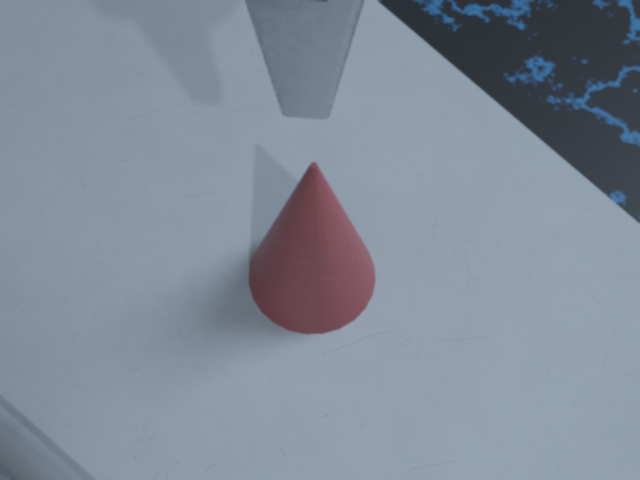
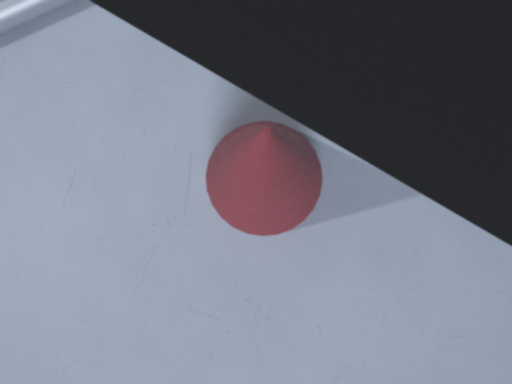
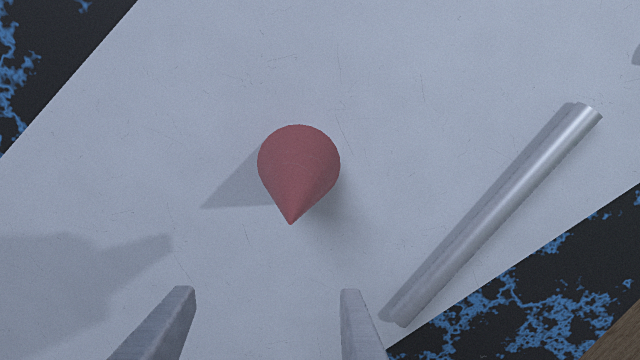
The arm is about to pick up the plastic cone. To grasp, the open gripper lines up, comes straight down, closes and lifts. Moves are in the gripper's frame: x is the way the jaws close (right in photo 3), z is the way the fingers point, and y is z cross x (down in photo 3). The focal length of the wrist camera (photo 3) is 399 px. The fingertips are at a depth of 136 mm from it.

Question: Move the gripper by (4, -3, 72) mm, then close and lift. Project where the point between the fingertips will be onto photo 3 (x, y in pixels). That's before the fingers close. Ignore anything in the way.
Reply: (292, 203)

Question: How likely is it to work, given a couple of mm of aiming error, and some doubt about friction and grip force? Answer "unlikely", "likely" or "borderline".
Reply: likely
